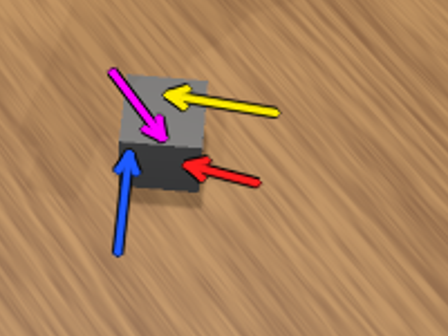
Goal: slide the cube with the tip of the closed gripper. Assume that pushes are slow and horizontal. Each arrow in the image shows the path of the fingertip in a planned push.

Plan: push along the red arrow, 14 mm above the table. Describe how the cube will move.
It slides, and turns clockwise by about 15° (seen from above).
